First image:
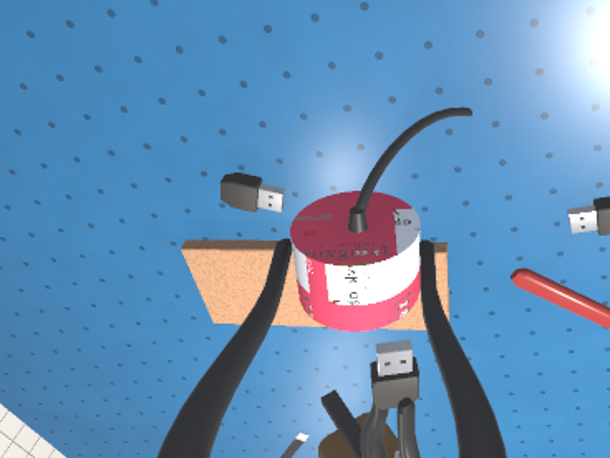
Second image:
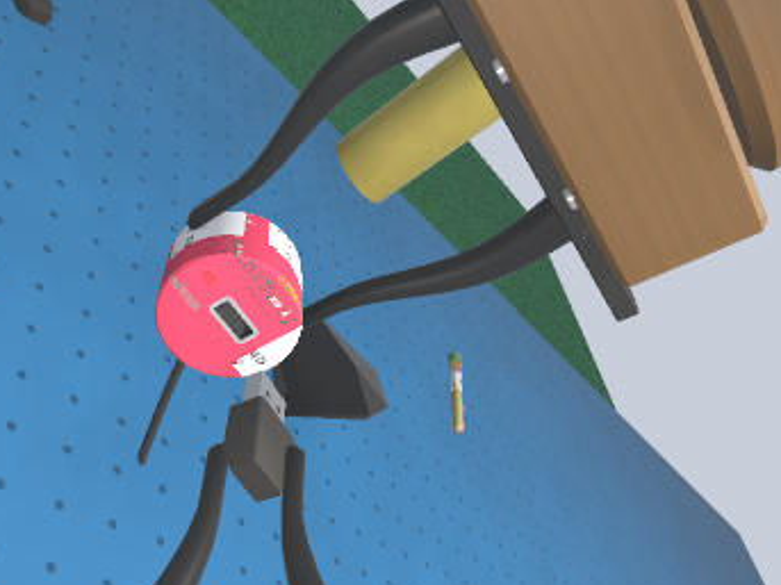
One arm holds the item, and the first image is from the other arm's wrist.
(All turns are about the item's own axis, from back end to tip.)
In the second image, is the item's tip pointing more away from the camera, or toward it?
away

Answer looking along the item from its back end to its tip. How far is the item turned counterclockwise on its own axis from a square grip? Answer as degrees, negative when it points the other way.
26

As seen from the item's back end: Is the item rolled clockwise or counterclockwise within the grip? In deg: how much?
counterclockwise, 26°

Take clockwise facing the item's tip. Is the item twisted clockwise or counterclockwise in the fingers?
clockwise
